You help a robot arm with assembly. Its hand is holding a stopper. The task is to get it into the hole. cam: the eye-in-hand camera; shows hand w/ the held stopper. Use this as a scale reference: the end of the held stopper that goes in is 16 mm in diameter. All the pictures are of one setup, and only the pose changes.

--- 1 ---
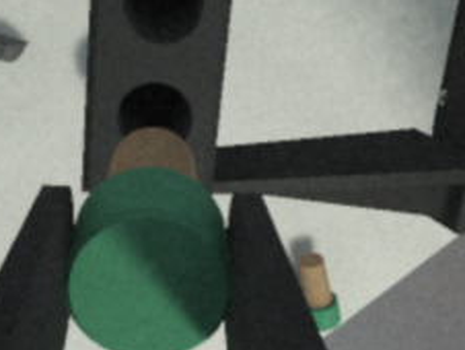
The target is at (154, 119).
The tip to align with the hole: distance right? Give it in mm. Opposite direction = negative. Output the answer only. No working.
0
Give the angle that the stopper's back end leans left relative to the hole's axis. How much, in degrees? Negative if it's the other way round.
0
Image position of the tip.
(152, 166)
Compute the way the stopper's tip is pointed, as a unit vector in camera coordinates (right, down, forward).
[0.02, -0.35, 0.94]

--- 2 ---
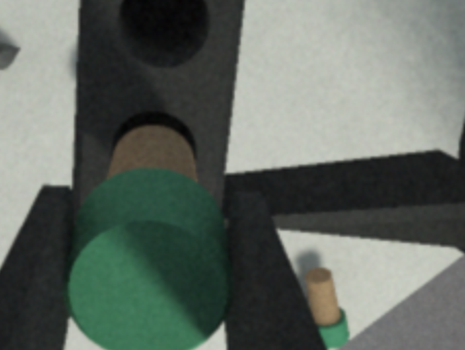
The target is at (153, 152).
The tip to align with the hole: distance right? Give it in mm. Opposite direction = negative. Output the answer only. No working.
0
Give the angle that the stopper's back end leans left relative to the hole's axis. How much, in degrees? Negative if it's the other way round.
0
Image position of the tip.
(153, 164)
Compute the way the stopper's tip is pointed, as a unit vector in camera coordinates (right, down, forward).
[0.02, -0.37, 0.93]

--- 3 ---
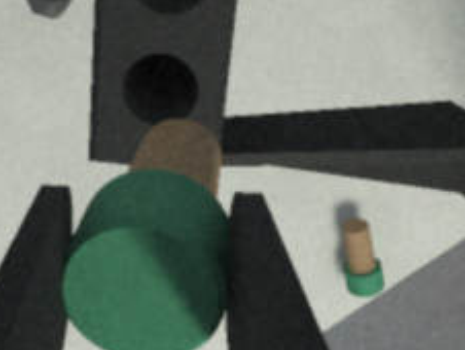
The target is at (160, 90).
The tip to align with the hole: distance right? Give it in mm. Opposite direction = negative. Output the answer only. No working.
-7
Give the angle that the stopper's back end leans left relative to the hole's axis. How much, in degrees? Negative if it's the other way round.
2
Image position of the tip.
(180, 157)
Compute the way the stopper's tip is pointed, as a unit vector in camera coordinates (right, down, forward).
[0.15, -0.41, 0.90]

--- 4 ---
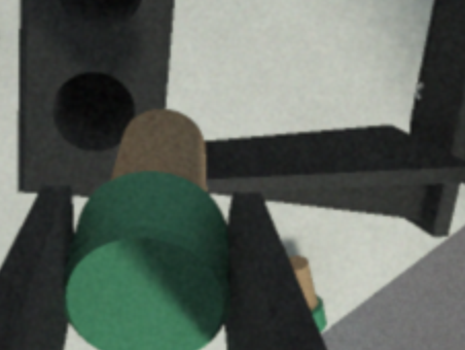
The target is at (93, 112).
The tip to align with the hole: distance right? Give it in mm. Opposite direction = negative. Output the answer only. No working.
-14
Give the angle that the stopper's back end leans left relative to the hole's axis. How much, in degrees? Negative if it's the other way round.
2
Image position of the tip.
(163, 146)
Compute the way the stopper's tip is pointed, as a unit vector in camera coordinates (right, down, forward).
[0.07, -0.47, 0.88]
